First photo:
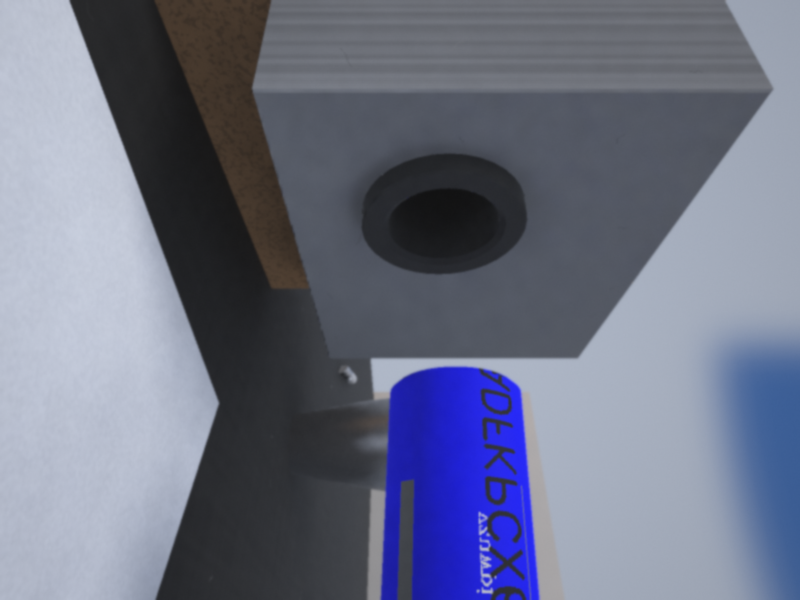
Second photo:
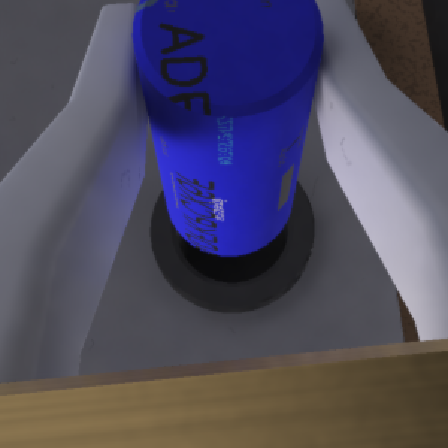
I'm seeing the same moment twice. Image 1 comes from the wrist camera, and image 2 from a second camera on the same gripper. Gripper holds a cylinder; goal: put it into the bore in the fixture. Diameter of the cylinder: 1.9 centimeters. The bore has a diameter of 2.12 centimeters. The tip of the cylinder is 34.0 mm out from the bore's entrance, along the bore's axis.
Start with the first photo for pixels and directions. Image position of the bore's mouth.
(443, 230)
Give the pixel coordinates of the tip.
(454, 389)
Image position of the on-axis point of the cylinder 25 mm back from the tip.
(458, 582)
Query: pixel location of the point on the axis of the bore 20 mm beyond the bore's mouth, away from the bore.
(448, 323)
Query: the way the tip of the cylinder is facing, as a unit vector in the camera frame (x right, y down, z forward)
[0.03, -0.86, 0.51]
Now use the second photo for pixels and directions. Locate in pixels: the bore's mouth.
(232, 226)
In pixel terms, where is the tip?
(230, 197)
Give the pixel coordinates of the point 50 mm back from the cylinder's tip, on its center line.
(229, 31)
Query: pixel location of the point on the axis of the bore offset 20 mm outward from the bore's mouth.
(228, 191)
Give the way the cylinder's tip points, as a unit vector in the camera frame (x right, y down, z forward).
[-0.08, 0.39, 0.92]
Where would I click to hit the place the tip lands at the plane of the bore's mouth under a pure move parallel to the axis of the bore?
(236, 256)
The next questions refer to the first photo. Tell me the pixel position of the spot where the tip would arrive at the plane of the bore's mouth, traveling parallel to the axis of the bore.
(444, 210)
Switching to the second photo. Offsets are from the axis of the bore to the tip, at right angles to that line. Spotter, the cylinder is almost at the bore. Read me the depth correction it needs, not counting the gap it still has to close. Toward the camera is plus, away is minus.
-6.0 mm
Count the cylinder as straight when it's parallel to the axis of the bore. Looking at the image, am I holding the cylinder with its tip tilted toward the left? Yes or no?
Yes
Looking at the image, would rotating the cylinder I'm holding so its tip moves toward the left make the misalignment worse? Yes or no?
Yes
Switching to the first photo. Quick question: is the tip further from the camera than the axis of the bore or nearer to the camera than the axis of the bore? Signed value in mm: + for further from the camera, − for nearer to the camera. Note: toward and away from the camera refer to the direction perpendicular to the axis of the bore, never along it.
-6.0
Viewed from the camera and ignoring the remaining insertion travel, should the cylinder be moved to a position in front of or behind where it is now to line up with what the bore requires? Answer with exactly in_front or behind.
behind
